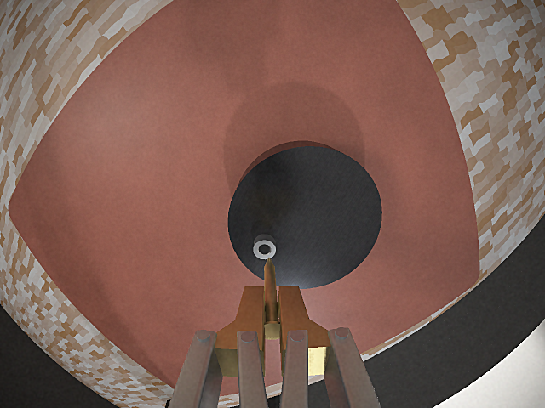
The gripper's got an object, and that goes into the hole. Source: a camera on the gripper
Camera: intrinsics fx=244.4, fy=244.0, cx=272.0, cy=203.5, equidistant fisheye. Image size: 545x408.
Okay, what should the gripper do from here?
Swing the object's back end 6° towards the camera, pivoting on its tip. Shift the object 2.7 mm left and 1.6 mm away from the camera. Then push it straight in.

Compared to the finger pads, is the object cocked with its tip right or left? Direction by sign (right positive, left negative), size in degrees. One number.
-1

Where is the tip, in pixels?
(269, 257)

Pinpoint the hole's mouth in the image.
(264, 250)

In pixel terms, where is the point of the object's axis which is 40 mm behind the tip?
(271, 313)

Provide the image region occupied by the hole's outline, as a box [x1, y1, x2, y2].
[258, 244, 270, 255]

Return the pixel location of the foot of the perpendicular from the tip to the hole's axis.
(264, 260)

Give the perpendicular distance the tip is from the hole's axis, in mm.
3.2 mm
